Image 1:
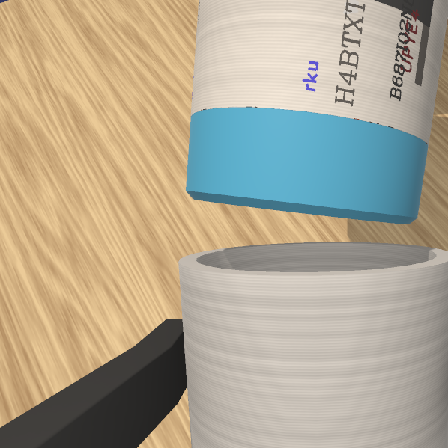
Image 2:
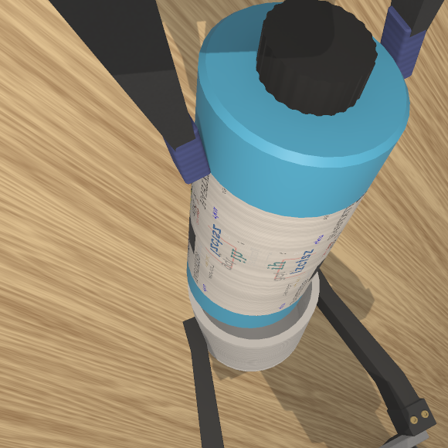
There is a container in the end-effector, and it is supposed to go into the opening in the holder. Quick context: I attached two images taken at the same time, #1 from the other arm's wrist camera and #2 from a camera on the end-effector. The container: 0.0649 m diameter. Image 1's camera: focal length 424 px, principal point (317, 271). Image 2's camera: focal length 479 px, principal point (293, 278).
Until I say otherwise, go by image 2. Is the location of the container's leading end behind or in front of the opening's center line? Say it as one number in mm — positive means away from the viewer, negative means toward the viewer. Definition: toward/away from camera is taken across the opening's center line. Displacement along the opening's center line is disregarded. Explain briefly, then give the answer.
Image 2: leading end at (246, 273), opening at (254, 282)
Image 1: leading end at (302, 211), opening at (316, 253)
Let g be the gap along the axis, d the offset away from image 2's camera, and s the offset to the right in image 2
s ≈ -4.7 mm
In image 2 it looks 4.9 mm out along the axis: 0.35 g + 0.94 d + 0.02 s = 4.9
In image 1 it looks 12.3 mm out along the axis: 0.99 g + 0.1 d - 0.05 s = 12.3
Solving: g = 12.1 mm, d = 0.8 mm
Answer: 0.8
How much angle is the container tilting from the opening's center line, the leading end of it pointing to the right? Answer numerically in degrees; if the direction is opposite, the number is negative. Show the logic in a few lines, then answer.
Leading end at (246, 273)
50 mm back along its center line: (261, 227)
If it were straight, that would be at (248, 232)
The difference has a component of 12.7 px to the right
At about 2.2 px/mm, that's 12.7 / 2.2 = 5.8 mm
Its back end leans asin(5.8 / 50) = 7° that way, so its leading end points to the left
Answer: -7
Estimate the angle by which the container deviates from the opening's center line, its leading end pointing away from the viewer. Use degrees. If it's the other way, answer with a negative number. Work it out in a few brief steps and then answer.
Leading end at (246, 273)
50 mm back along its center line: (261, 227)
If it were straight, that would be at (248, 232)
The difference has a component of 6.9 px away from the viewer
At about 1.96 px/mm, that's 6.9 / 1.96 = 3.5 mm
Its back end leans asin(3.5 / 50) = 4° that way, so its leading end points toward the viewer
Answer: -4
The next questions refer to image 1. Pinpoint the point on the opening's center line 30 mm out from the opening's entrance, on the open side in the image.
(314, 145)
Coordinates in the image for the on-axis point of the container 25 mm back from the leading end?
(312, 122)
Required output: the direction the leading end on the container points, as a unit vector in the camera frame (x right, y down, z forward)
[-0.12, 0.98, 0.15]
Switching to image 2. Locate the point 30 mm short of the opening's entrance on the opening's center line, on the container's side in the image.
(256, 262)
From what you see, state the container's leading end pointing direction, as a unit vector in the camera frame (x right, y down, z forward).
[-0.22, 0.41, 0.88]
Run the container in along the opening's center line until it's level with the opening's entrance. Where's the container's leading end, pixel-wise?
(246, 281)
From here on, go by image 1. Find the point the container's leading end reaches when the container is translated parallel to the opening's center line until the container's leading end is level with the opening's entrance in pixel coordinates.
(303, 252)
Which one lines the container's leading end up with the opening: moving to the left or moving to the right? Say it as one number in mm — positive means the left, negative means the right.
-3.8
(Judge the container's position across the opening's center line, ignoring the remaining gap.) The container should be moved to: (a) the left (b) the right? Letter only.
b
